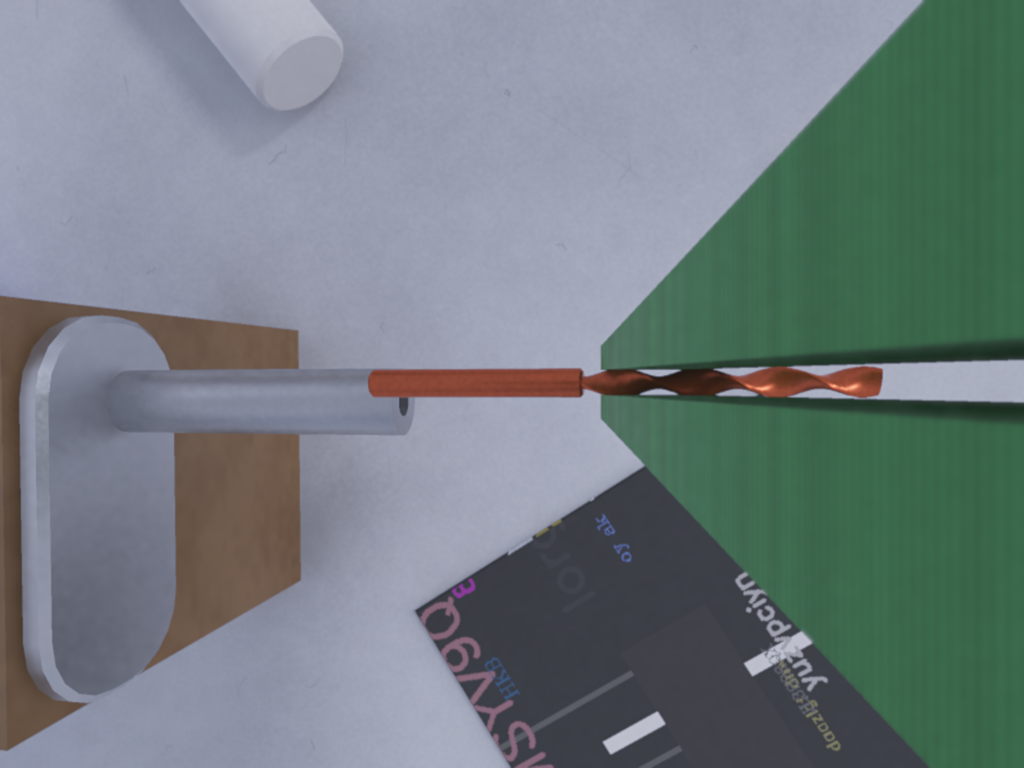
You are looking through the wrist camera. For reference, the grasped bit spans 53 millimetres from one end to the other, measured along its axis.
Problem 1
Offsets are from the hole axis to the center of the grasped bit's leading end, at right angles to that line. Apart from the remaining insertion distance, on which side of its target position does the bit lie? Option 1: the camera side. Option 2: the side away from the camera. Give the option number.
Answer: 1
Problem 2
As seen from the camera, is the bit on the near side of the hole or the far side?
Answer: near
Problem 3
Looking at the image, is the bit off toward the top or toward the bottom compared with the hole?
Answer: It's off toward the top of the image.
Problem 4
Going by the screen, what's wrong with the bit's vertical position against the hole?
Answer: It's high
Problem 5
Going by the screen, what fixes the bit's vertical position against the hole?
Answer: Bring it lower
